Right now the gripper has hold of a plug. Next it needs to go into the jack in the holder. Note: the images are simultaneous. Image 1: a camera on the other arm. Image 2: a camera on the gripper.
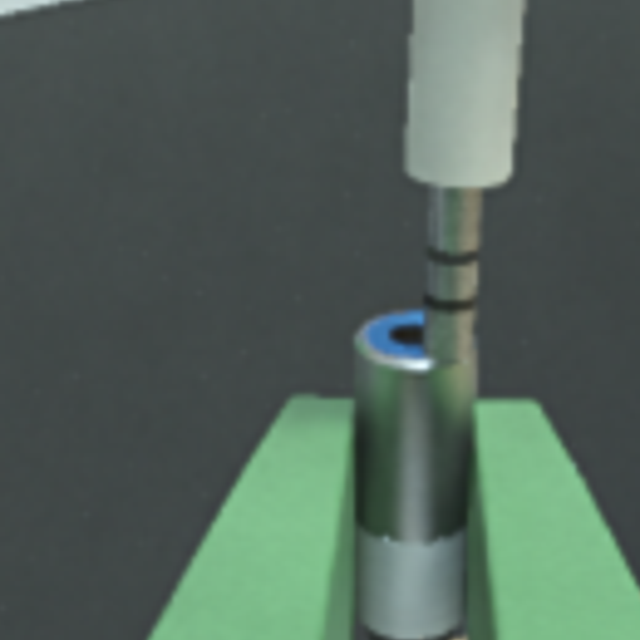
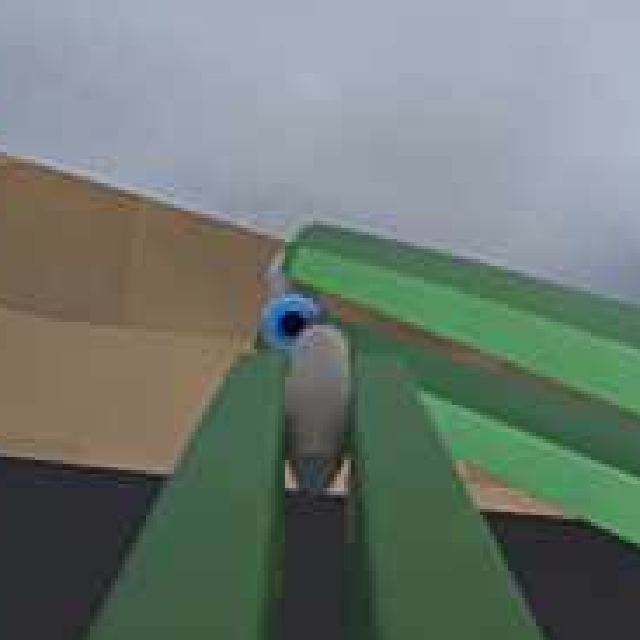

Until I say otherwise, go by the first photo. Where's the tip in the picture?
(446, 358)

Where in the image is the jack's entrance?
(415, 335)

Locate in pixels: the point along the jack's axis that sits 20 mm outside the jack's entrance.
(423, 70)

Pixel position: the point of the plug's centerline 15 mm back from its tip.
(458, 155)

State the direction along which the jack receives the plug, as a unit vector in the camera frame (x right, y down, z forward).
[-0.06, 0.85, 0.52]

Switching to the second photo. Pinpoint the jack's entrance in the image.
(292, 324)

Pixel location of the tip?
(323, 318)

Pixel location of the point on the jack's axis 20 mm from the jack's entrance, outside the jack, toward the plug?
(288, 376)

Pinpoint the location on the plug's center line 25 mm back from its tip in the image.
(319, 379)

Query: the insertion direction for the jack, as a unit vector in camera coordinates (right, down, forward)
[-0.10, -0.41, 0.91]

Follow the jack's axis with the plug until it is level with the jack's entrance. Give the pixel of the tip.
(323, 318)

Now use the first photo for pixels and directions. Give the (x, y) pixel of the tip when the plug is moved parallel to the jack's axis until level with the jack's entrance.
(446, 360)

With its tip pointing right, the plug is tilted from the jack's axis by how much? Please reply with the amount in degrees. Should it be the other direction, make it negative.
-1

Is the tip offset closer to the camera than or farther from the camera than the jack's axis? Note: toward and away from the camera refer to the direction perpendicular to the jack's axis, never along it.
Closer

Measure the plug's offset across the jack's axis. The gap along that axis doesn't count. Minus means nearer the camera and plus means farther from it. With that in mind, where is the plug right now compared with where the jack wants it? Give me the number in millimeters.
-3.8 mm

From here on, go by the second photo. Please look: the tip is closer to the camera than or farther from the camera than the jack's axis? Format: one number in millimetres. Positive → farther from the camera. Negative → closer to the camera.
-1.1

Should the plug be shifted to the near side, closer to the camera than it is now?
No
